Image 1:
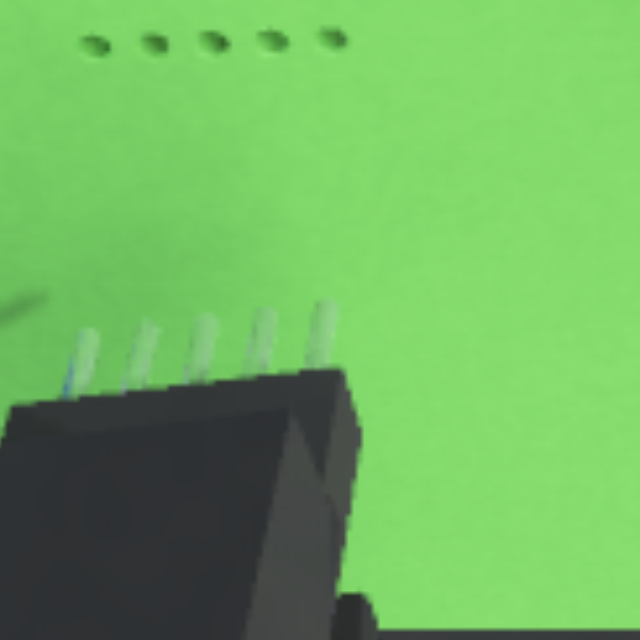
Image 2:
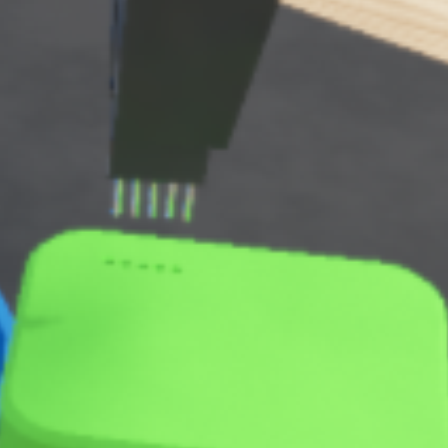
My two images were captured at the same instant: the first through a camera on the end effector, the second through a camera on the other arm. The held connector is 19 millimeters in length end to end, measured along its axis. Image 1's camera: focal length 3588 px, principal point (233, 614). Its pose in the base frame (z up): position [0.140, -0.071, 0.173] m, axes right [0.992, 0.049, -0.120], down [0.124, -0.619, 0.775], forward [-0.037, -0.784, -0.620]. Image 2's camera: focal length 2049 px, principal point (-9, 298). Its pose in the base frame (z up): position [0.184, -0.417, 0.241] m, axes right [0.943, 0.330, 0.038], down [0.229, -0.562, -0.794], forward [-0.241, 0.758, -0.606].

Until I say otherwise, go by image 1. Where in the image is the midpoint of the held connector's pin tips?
(206, 322)
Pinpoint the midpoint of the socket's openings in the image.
(211, 45)
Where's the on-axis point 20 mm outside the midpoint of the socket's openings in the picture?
(148, 391)
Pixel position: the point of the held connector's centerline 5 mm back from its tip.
(190, 399)
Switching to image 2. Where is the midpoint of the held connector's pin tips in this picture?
(151, 215)
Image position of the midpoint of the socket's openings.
(142, 265)
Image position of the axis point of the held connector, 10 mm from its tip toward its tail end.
(158, 152)
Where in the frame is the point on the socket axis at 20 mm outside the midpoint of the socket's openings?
(153, 152)
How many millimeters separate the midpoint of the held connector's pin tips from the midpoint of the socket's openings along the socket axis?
12.1 mm
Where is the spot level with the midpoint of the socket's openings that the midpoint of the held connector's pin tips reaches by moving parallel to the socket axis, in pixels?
(144, 283)
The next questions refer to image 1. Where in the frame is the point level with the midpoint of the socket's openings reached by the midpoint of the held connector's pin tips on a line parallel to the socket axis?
(241, 120)
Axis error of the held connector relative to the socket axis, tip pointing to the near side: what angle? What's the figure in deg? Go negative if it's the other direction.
-8
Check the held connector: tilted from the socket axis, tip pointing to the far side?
Yes
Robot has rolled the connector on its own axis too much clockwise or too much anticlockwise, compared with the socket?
anticlockwise
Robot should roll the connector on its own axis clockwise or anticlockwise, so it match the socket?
clockwise
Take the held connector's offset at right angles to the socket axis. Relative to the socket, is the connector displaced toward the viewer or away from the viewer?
Away from the viewer
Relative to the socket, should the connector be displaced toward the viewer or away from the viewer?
Toward the viewer
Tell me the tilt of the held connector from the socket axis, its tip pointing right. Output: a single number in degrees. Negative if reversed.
+2
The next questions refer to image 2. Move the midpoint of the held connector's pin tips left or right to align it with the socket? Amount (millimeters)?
Left, 0.5 mm
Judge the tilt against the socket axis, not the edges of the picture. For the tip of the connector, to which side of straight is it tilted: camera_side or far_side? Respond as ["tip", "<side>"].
["tip", "camera_side"]
